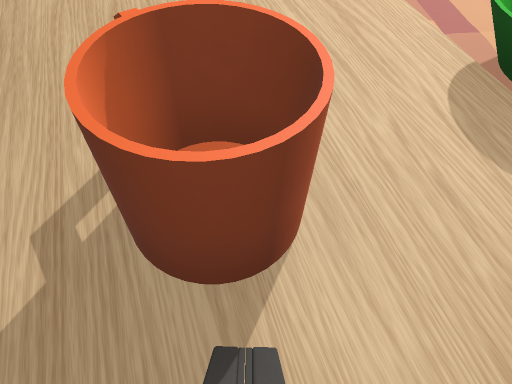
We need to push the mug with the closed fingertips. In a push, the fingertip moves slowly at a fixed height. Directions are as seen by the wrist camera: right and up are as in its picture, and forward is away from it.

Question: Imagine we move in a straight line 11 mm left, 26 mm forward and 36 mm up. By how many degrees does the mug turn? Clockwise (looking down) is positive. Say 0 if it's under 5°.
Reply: 0
